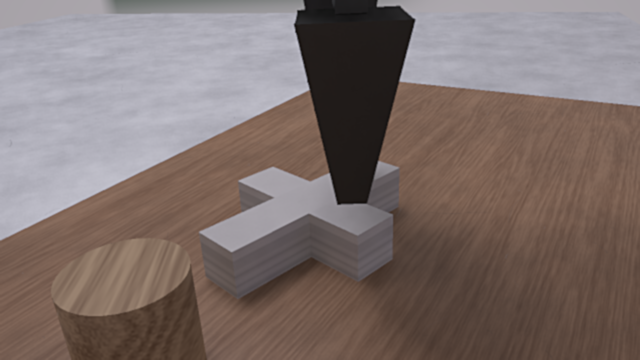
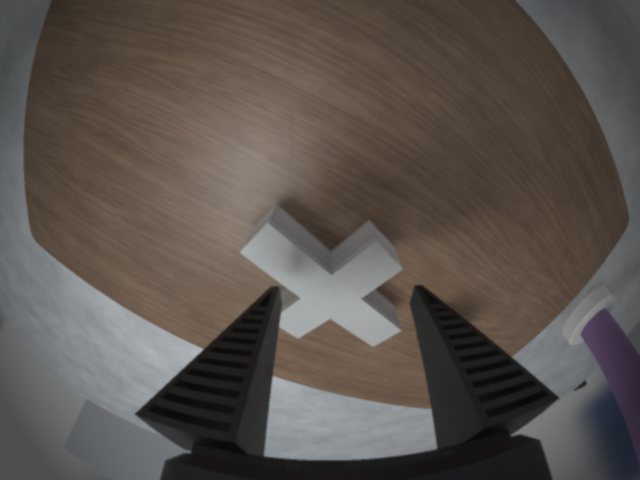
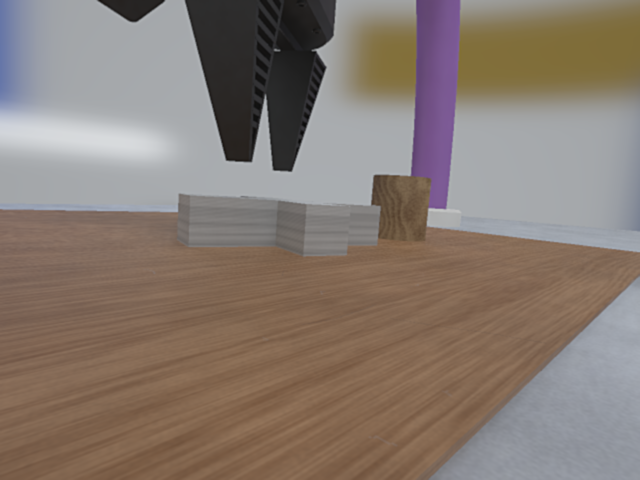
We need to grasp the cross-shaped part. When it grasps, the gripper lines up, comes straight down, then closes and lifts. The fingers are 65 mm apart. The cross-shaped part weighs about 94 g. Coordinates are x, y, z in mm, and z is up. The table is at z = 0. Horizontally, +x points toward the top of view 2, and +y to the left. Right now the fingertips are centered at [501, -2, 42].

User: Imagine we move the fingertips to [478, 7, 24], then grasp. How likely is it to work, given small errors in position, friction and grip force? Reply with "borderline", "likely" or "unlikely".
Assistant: borderline

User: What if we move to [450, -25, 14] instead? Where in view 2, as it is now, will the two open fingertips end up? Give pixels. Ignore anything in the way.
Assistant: [325, 322] and [415, 319]

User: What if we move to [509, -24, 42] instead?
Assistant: [324, 284] and [453, 280]

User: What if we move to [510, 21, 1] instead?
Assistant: [251, 236] and [358, 236]

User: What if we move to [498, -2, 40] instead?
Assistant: [281, 296] and [410, 295]

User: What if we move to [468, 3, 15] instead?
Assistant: [282, 304] and [382, 303]

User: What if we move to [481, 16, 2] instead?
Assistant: [264, 276] and [363, 276]

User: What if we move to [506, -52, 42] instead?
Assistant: [382, 288] and [494, 282]

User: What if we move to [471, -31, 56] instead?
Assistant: [338, 354] and [451, 346]
